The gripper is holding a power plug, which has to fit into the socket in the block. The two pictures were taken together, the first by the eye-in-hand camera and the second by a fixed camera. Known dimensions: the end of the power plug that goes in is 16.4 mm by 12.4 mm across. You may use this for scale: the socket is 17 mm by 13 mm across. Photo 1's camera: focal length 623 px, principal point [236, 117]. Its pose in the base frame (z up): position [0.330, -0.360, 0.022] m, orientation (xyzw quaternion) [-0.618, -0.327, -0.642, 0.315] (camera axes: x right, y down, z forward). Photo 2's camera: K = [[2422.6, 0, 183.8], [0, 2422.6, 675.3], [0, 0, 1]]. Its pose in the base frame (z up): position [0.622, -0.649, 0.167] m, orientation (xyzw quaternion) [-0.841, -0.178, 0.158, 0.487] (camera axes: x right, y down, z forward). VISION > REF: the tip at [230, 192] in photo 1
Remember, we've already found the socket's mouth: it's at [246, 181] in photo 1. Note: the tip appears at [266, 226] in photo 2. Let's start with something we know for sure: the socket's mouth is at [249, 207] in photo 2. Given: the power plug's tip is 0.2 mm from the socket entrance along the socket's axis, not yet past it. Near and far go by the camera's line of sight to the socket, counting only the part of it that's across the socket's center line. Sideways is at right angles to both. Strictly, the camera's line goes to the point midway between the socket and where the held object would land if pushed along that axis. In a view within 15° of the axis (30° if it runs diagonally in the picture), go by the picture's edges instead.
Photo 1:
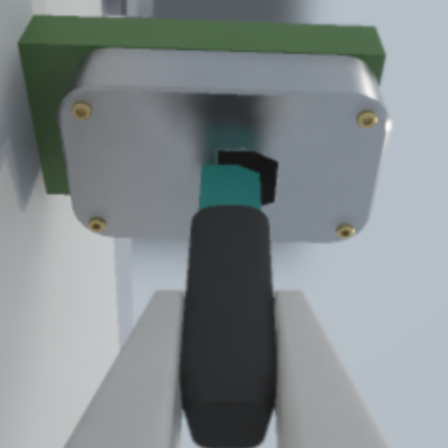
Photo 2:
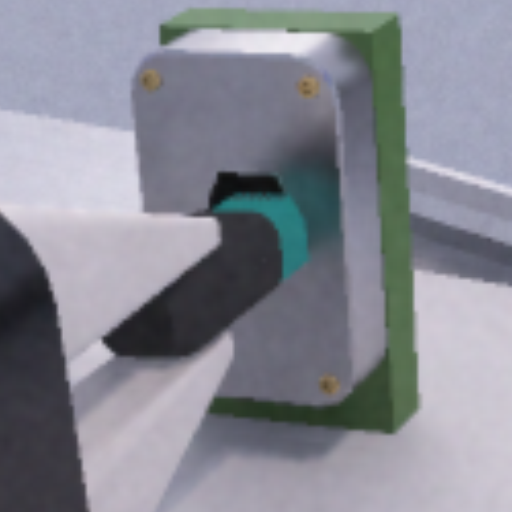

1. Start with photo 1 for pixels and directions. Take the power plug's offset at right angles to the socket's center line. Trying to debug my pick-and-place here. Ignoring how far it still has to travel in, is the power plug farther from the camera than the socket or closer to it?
Farther
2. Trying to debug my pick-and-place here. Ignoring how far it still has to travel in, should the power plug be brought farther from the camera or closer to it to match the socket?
Closer
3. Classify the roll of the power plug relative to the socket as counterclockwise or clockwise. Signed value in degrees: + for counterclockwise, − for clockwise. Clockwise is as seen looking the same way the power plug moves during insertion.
2
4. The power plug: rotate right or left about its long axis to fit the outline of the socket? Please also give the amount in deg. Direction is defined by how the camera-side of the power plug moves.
Right, 2°
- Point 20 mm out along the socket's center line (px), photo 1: [248, 251]
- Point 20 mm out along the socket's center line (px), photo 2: [201, 242]
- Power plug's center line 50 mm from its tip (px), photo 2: [141, 320]
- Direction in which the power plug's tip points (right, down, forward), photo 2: [0.45, -0.46, 0.76]
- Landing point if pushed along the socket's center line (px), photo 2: [266, 226]
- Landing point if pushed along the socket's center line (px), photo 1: [230, 191]
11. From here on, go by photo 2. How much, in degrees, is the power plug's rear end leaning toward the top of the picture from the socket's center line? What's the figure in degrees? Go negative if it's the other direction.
0
